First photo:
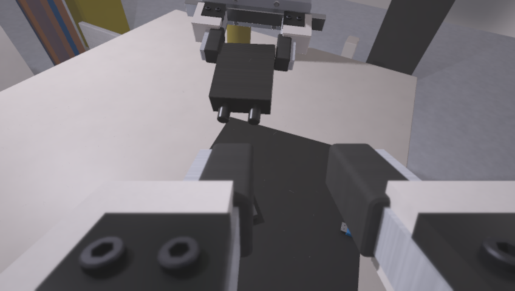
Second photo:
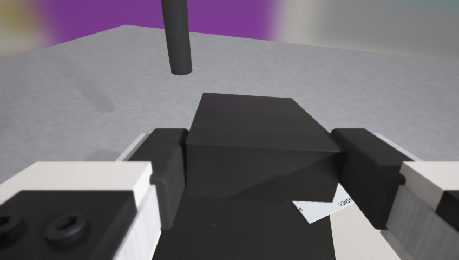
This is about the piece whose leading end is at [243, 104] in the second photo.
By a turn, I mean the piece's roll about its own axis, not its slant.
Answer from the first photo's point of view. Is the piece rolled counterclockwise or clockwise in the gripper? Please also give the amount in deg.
counterclockwise, 4.1°
